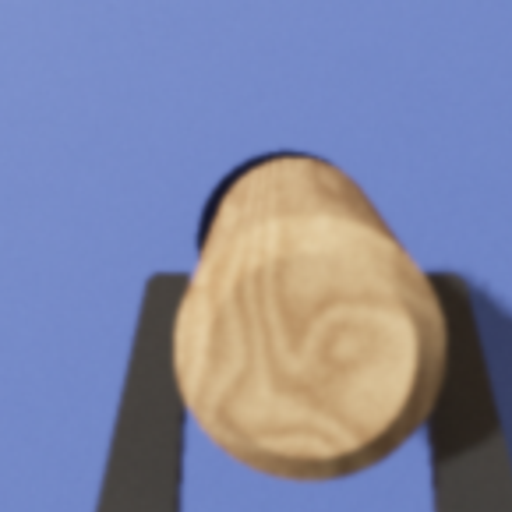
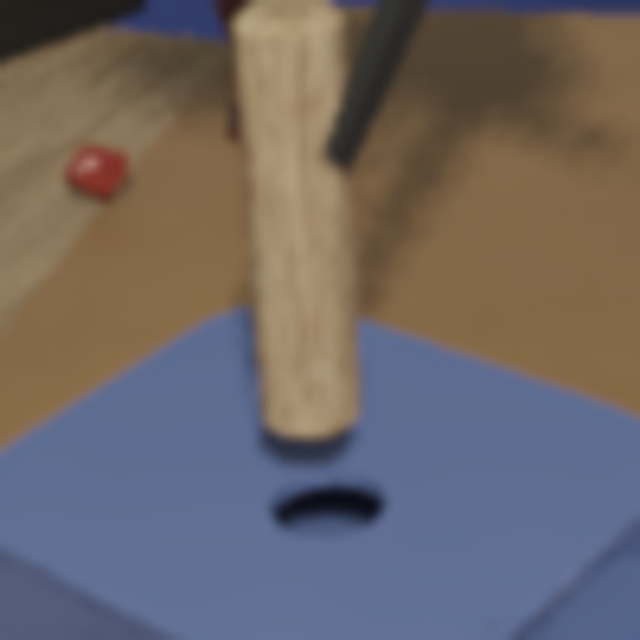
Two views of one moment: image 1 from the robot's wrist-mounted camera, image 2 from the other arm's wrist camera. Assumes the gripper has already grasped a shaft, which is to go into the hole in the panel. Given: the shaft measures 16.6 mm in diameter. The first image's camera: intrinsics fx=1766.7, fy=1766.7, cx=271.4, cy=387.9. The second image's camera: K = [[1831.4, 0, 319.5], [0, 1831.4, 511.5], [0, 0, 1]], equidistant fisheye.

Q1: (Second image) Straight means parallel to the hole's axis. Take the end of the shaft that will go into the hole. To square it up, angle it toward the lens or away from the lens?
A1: Away from the lens

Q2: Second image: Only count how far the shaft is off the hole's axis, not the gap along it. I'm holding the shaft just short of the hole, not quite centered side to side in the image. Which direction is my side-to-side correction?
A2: Rightward.

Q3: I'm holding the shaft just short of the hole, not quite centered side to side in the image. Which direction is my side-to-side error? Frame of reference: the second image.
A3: Leftward.

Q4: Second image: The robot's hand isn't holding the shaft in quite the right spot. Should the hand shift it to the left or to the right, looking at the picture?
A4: It should shift it to the right.

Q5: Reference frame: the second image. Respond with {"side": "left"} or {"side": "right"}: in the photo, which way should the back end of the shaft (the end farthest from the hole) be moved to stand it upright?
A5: {"side": "left"}

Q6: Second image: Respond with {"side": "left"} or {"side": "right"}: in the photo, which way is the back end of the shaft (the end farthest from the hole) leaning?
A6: {"side": "right"}

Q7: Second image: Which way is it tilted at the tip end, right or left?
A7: left
